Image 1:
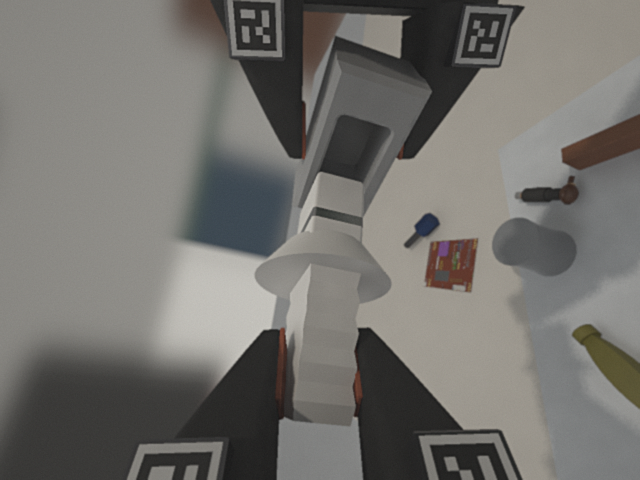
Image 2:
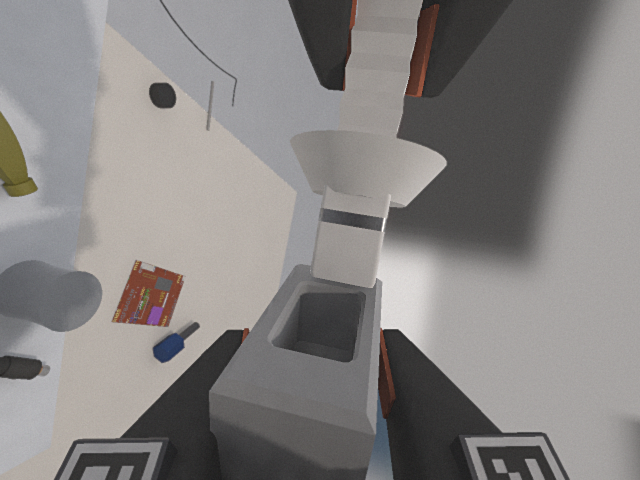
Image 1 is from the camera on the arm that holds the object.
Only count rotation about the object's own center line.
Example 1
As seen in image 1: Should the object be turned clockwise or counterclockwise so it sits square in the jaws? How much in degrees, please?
counterclockwise, 14.6°
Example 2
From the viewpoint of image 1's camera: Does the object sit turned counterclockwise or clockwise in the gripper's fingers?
clockwise
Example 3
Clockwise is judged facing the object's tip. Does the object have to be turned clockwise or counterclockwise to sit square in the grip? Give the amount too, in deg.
clockwise, 14.6°
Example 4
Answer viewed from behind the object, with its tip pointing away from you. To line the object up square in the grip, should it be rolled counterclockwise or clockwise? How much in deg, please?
counterclockwise, 14.6°
